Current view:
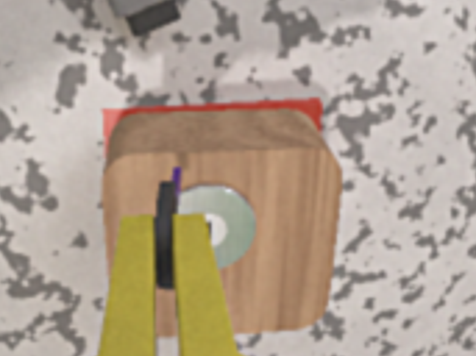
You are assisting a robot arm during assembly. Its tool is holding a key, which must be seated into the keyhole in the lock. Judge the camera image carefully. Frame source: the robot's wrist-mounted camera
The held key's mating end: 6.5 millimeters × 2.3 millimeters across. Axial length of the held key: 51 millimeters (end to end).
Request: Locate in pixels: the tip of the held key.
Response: (178, 173)
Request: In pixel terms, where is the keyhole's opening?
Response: (206, 230)
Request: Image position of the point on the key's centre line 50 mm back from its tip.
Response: (162, 259)
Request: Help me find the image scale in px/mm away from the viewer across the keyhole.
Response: 2.7
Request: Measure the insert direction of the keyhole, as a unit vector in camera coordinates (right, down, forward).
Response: [-0.04, -0.32, 0.94]
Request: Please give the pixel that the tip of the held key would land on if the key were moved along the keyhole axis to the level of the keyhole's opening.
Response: (178, 168)
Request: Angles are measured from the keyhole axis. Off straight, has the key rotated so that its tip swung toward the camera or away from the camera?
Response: Away from the camera
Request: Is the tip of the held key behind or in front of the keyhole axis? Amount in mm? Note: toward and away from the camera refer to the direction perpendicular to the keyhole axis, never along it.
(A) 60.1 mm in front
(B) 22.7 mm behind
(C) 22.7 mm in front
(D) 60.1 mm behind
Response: C
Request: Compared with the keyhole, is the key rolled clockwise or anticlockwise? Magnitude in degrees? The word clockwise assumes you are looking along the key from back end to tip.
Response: Can't tell exactly from this view: somewhere between 5° clockwise and 32° anticlockwise. I'd look again from closer, or from another side.
